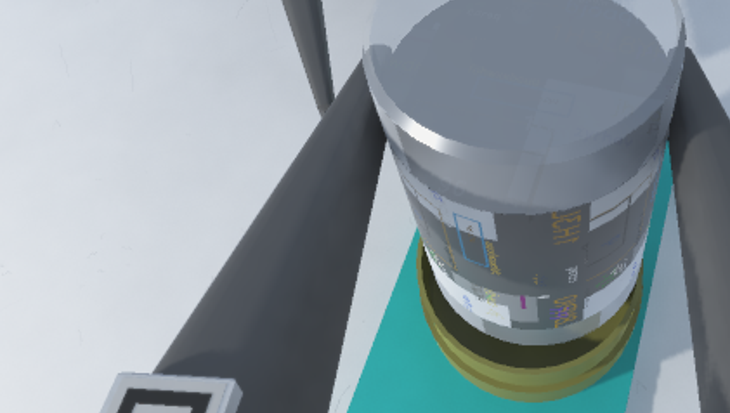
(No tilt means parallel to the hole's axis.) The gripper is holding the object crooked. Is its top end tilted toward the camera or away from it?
away

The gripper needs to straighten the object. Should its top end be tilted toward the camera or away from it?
toward

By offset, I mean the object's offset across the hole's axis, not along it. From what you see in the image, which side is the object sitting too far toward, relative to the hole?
The right

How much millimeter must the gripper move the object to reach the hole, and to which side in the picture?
2 mm to the left

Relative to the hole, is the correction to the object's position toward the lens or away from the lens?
Toward the lens

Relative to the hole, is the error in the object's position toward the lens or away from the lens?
Away from the lens

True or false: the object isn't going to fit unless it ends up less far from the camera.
True
